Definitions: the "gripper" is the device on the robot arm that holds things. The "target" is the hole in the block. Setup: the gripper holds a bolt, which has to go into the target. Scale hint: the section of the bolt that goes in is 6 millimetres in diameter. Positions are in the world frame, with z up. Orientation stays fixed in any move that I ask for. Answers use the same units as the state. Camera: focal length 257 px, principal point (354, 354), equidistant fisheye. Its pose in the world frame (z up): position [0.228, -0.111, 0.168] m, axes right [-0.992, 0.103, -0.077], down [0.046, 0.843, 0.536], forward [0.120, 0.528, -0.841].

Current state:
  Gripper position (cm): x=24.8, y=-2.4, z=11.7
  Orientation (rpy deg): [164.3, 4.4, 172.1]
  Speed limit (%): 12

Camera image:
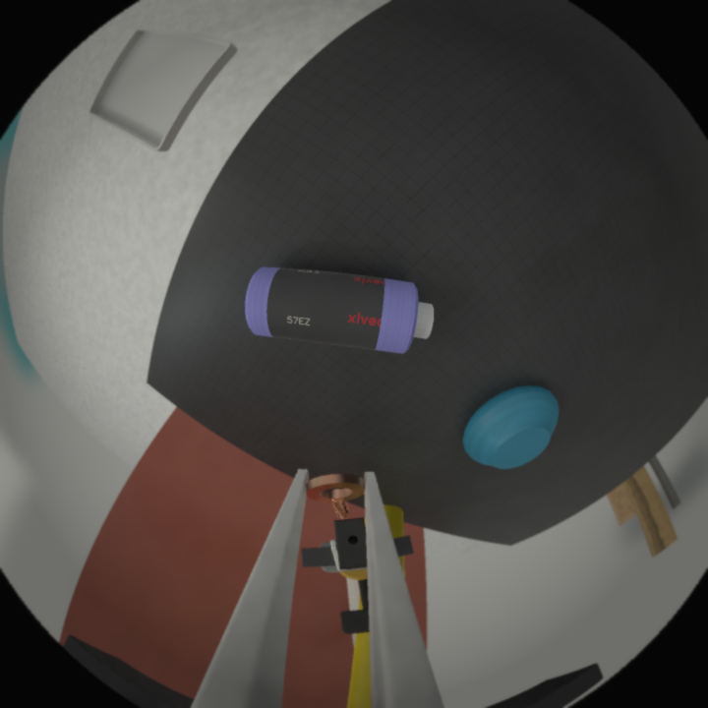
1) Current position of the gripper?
x=24.8, y=-2.4, z=11.7

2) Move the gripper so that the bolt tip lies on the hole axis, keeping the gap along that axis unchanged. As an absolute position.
x=24.3, y=-2.3, z=12.2
